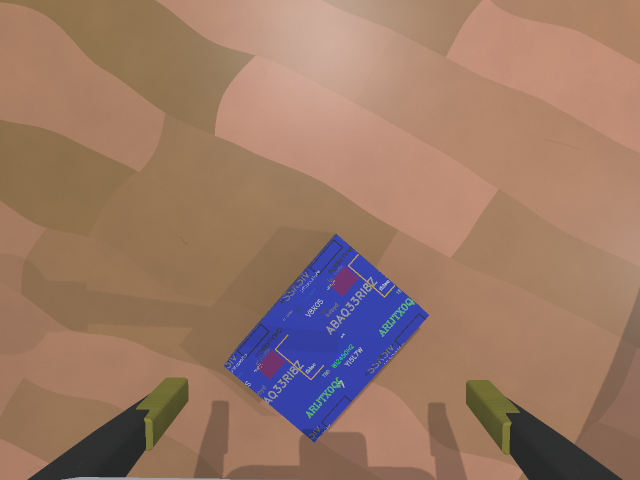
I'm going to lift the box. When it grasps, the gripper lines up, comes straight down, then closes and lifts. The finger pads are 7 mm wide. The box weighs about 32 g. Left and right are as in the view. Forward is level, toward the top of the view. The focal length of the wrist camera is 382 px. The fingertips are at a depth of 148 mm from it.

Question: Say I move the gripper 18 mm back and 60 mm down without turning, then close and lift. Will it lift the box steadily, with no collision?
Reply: No

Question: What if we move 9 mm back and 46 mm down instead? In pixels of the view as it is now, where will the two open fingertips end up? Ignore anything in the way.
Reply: (221, 365) and (432, 367)

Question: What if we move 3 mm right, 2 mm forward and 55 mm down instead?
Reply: (230, 339) and (433, 340)

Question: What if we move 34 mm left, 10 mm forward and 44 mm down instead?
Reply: (153, 331) and (365, 332)
